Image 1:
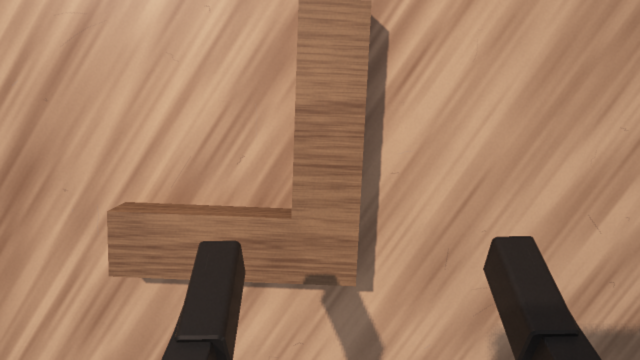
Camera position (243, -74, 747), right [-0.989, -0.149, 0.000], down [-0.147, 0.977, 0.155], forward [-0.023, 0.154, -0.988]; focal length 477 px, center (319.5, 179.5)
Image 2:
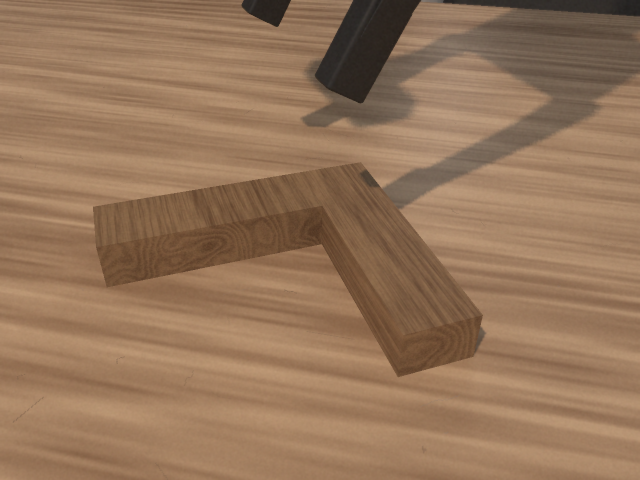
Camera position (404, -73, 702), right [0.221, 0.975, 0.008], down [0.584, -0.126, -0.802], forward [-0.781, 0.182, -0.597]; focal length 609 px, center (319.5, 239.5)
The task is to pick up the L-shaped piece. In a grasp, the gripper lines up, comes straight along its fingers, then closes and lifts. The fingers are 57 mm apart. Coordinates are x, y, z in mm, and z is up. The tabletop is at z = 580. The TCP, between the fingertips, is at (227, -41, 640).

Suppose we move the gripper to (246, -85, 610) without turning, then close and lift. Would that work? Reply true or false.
false

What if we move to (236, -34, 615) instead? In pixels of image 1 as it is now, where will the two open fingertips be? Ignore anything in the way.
(223, 247) and (421, 244)

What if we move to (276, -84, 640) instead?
(46, 35) and (307, 31)
